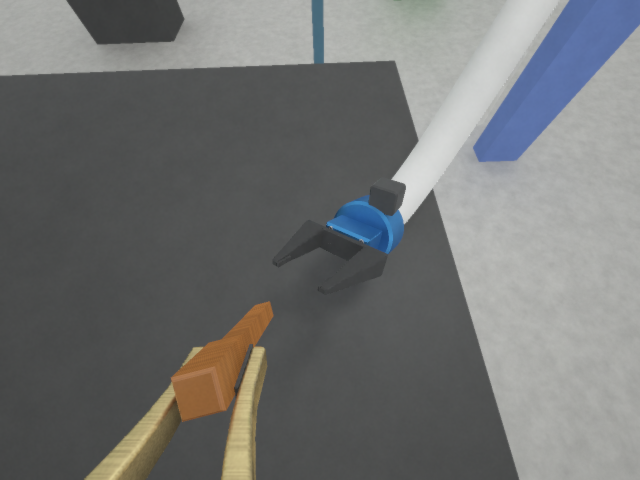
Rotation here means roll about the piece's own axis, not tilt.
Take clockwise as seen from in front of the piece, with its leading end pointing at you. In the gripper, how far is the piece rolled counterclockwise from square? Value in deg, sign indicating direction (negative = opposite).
-14

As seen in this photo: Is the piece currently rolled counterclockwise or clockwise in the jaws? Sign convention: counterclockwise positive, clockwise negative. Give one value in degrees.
14

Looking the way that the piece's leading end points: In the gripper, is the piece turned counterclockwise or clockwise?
Counterclockwise
